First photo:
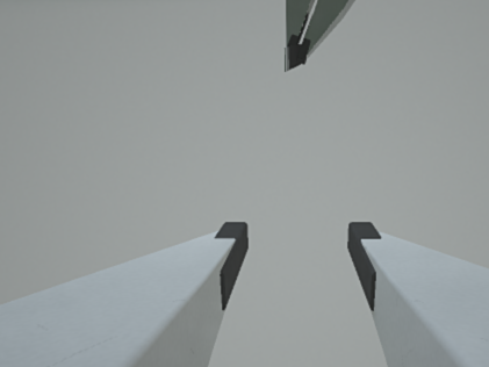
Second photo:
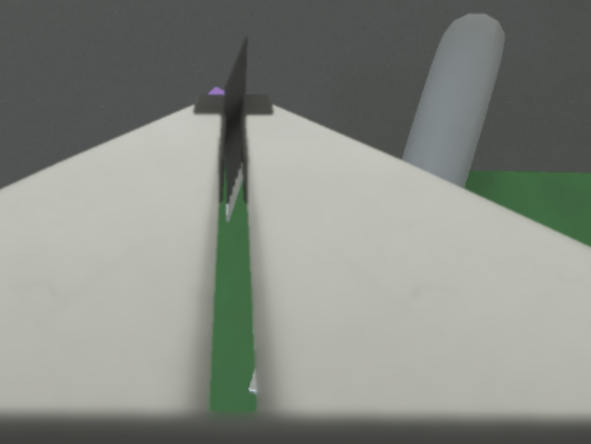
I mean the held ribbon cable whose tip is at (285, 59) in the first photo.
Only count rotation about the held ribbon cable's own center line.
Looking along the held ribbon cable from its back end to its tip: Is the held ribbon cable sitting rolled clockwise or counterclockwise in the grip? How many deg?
Clockwise, 16°
